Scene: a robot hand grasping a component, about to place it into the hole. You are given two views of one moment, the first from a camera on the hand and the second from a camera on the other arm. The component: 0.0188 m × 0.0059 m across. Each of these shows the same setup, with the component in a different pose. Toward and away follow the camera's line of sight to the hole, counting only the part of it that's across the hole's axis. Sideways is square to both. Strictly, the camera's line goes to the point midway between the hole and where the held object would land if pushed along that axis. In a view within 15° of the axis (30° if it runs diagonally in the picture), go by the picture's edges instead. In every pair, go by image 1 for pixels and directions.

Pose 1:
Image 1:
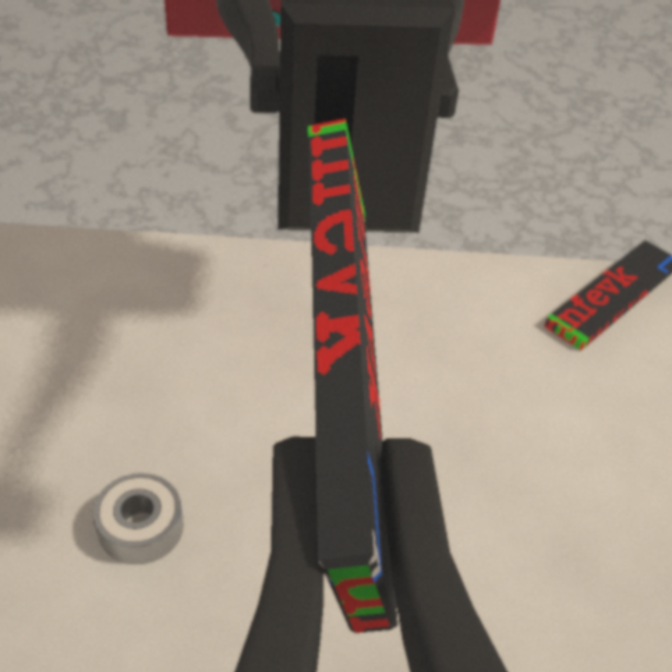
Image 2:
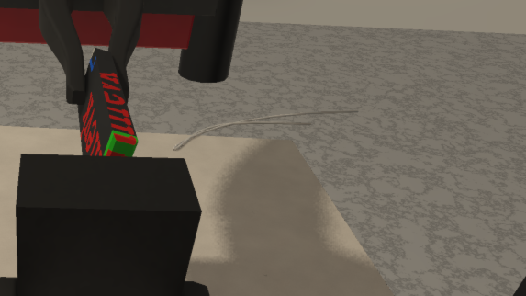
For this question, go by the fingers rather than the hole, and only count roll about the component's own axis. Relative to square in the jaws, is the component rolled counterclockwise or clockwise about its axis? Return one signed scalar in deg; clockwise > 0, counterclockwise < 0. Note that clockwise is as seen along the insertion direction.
-14
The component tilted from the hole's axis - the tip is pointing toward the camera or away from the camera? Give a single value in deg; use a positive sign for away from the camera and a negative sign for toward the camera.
-7
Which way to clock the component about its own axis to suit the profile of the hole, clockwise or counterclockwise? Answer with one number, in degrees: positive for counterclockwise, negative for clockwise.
-14
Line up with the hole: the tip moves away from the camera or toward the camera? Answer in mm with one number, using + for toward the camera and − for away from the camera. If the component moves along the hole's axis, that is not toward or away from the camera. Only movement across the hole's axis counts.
0.5
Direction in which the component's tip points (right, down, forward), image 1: [-0.01, -0.79, 0.61]

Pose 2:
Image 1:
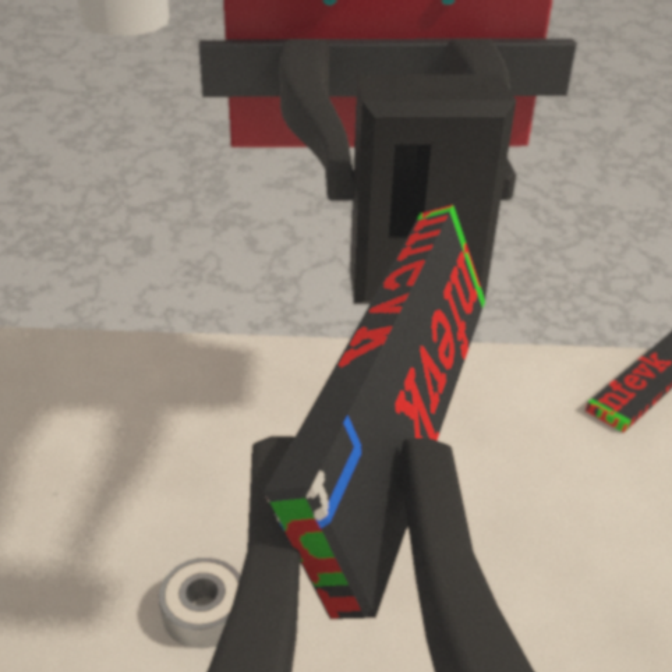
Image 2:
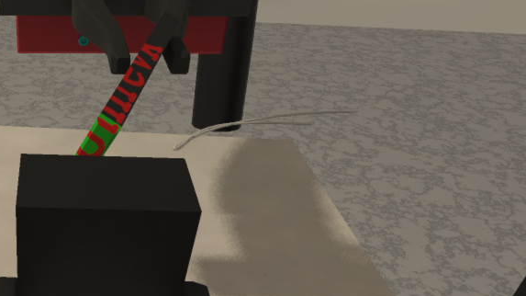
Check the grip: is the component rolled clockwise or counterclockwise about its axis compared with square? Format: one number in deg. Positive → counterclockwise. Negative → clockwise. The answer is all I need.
26
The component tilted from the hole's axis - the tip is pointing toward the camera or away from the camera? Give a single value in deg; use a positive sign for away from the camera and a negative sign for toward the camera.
9
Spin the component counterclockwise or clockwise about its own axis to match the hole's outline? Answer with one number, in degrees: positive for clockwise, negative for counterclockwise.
24
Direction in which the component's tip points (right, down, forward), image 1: [0.33, -0.56, 0.76]
